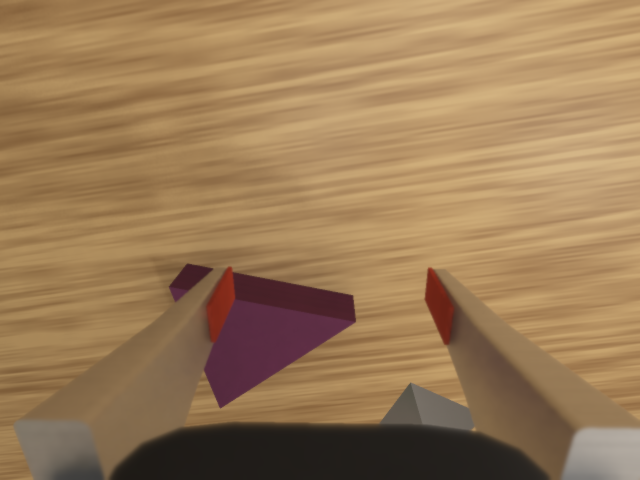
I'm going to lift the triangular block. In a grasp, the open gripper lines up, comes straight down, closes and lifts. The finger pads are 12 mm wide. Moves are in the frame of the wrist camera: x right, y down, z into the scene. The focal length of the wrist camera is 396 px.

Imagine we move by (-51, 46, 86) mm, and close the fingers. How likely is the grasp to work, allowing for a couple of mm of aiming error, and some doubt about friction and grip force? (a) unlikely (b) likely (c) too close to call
c

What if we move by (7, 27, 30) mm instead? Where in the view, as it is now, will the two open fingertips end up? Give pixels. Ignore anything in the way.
(265, 340) and (422, 341)
